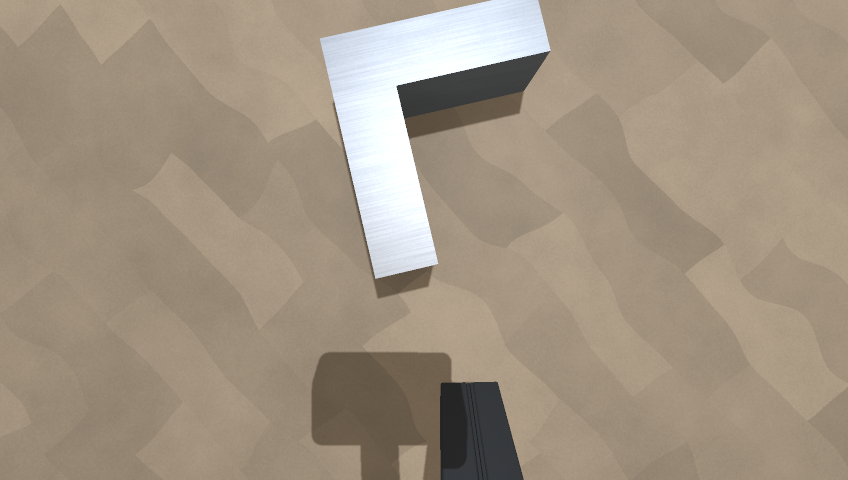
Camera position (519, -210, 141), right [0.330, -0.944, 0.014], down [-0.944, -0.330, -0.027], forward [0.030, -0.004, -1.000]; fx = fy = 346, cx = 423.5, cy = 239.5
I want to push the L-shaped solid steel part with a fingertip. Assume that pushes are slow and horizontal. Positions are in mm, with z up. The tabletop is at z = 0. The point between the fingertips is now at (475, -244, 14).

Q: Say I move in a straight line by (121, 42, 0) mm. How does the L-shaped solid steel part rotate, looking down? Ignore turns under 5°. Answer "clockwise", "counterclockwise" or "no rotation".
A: counterclockwise
